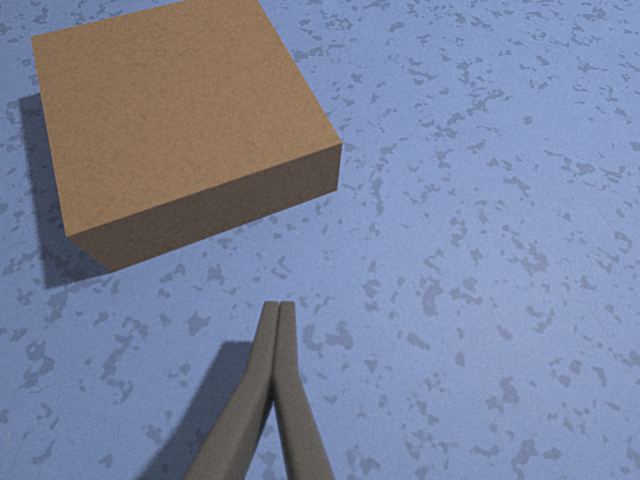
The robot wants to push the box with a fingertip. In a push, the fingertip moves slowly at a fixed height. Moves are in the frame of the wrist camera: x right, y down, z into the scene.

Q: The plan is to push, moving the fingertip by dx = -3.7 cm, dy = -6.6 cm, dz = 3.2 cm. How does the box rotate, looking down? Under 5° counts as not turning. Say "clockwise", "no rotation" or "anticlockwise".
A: no rotation
